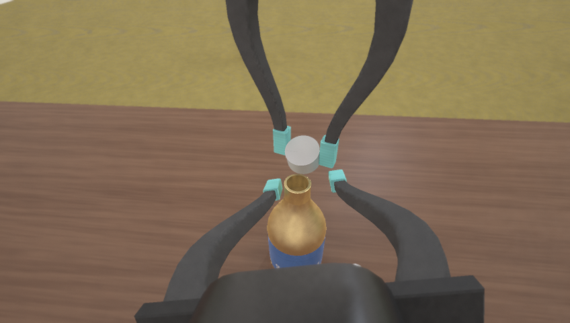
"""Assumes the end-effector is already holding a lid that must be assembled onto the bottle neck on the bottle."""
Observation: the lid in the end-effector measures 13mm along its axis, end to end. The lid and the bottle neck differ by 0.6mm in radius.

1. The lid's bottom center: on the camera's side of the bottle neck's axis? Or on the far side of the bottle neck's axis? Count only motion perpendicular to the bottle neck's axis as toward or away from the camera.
Far side

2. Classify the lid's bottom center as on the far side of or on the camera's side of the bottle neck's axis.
Far side

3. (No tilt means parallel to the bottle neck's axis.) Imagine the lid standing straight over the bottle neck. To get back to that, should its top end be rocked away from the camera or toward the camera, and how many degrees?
Away from the camera, 19 degrees.

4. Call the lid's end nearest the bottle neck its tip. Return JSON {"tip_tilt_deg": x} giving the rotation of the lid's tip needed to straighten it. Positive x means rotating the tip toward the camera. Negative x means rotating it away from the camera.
{"tip_tilt_deg": 19}

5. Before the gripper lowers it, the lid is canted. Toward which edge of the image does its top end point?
Left
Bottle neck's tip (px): (297, 183)
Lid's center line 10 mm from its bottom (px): (302, 152)
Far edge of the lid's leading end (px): (303, 145)
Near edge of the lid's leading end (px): (304, 174)
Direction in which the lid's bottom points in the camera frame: [0.18, 0.46, 0.87]
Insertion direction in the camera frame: [0.02, 0.73, 0.68]
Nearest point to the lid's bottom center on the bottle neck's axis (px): (297, 178)
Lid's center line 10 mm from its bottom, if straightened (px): (304, 148)
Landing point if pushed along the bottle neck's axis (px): (303, 163)
